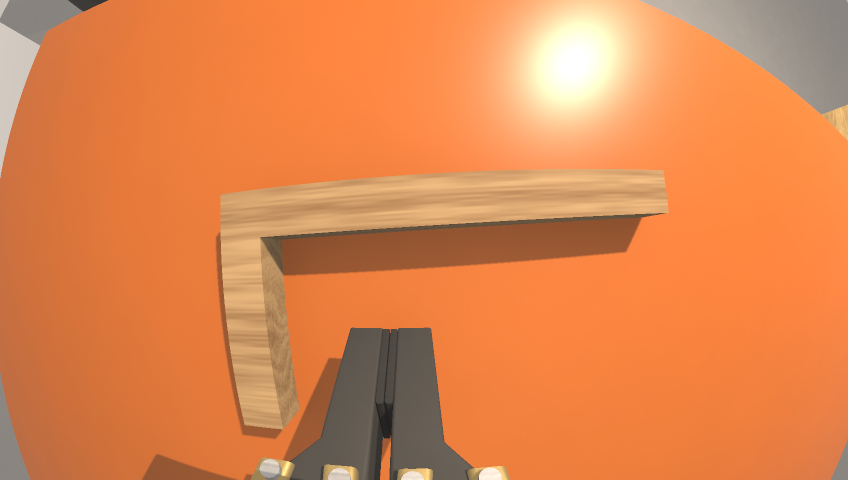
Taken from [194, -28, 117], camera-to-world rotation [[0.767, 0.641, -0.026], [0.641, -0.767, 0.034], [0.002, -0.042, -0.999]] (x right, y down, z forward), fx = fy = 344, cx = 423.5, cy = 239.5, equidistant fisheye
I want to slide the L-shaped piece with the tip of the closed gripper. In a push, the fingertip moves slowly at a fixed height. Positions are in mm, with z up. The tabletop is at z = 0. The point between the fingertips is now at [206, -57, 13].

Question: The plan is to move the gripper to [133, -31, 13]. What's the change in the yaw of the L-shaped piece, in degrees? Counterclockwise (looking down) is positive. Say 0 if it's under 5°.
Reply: -16

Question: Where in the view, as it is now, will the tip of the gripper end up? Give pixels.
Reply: [278, 144]

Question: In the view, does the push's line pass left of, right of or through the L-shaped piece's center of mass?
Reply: Left of it

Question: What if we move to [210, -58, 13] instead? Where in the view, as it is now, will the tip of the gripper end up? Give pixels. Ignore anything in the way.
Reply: [400, 359]

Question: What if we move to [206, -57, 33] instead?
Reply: [386, 370]
